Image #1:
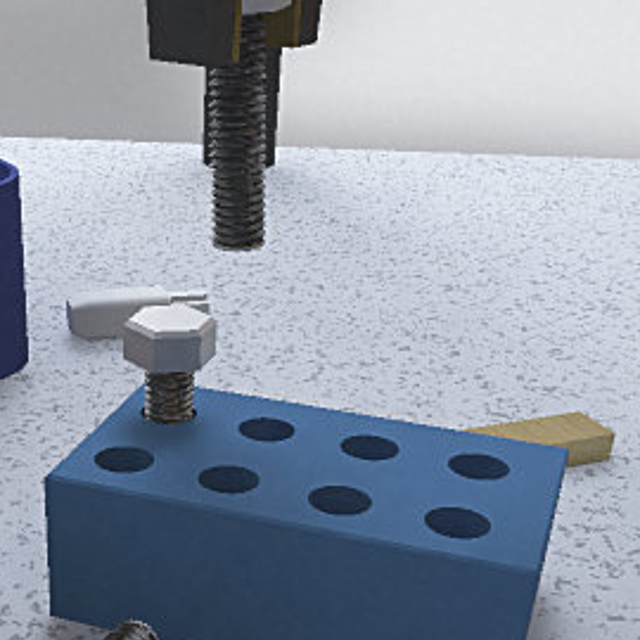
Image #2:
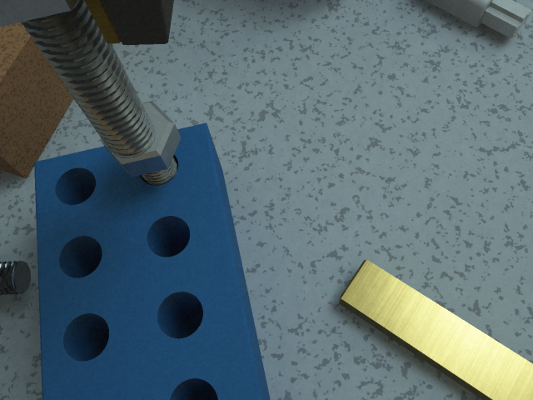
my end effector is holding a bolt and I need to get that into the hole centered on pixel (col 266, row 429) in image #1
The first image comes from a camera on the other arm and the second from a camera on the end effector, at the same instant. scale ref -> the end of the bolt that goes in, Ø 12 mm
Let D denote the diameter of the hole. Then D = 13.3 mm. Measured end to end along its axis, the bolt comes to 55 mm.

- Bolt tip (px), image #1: (238, 244)
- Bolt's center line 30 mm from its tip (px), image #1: (237, 95)
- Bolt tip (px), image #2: (131, 138)
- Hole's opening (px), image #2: (168, 236)
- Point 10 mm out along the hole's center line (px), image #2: (159, 224)
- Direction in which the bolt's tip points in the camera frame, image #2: [0.09, 0.44, 0.89]
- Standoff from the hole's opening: 40.6 mm
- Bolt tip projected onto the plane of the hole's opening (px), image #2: (173, 204)
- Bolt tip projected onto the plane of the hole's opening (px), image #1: (229, 417)

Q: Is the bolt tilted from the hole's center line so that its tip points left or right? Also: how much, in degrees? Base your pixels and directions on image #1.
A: Right, 3 degrees

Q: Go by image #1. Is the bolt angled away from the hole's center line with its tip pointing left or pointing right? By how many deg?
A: Right, 3 degrees

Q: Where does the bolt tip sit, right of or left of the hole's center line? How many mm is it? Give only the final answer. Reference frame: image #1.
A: Left, 8.7 mm

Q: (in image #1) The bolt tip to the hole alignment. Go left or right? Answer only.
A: Right

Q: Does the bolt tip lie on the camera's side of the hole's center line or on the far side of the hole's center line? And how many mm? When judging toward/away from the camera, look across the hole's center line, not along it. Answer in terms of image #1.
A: Far side, 5.6 mm

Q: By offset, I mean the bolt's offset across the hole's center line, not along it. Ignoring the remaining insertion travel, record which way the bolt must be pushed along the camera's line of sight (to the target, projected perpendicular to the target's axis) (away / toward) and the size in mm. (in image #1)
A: Toward, 5.6 mm

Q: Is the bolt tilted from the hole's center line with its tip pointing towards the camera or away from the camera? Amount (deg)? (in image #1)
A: 0 degrees
